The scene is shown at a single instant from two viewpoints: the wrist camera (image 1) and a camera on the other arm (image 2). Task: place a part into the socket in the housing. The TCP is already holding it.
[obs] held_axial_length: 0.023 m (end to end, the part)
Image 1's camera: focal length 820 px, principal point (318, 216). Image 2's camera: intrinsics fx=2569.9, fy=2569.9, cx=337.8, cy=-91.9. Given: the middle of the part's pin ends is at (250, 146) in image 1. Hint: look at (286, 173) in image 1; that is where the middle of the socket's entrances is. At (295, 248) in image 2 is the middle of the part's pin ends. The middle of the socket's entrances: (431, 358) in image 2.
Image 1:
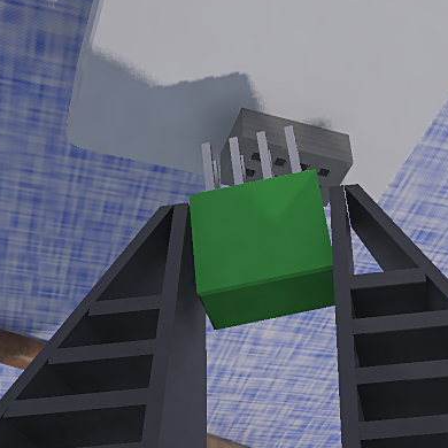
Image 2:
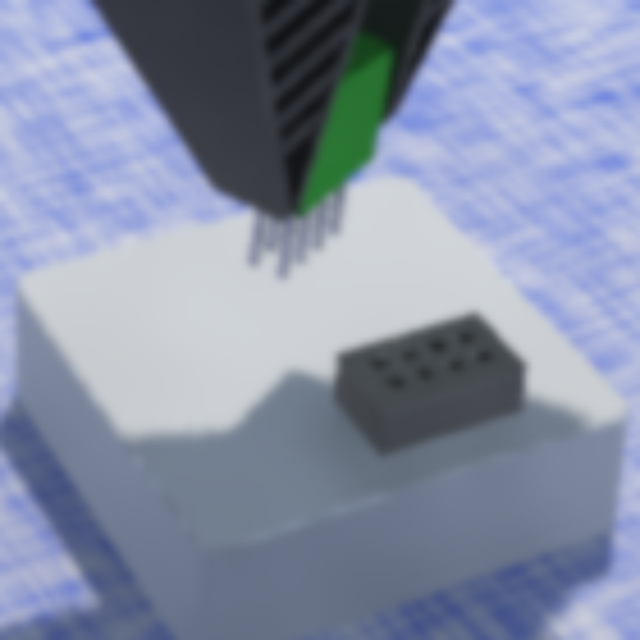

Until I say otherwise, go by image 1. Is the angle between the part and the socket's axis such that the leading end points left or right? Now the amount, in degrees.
4° left
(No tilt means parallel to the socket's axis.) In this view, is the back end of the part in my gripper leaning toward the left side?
No
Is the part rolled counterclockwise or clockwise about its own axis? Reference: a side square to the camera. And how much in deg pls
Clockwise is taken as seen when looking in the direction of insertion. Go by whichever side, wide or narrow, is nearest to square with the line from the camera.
5° counterclockwise
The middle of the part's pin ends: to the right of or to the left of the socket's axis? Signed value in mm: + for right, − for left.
-4.7
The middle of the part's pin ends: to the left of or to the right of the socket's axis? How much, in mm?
4.7 mm left
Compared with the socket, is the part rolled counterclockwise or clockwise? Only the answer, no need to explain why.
Counterclockwise
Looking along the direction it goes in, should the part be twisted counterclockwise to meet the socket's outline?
No.
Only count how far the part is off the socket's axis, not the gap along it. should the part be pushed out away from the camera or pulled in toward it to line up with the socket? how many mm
pushed out away from the camera, 15.0 mm
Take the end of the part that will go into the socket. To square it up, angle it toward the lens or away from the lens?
Away from the lens
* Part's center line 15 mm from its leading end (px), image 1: (264, 241)
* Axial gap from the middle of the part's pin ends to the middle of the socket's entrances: 9.3 mm
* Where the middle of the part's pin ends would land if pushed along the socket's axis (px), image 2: (291, 320)
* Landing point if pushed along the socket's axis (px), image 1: (248, 98)
